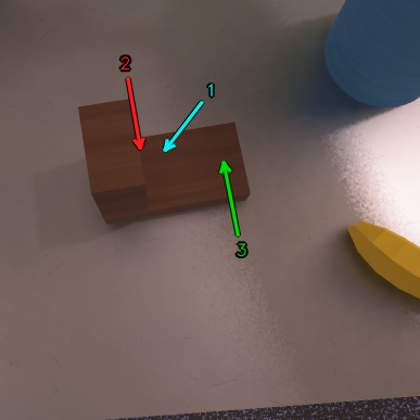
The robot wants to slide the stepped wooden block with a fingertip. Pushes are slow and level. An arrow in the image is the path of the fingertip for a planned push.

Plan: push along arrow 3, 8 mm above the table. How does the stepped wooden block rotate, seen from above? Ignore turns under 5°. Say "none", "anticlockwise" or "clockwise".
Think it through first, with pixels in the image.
The push goes from [238, 235] to [223, 162].
In the image, it goes mostly up.
The center of mass is at [144, 168]. Projected to the push's height, it's at [145, 177].
The push's line passes right of the center of mass.
Pushing up, right of the center of mass, turns it counterclockwise.
Answer: anticlockwise
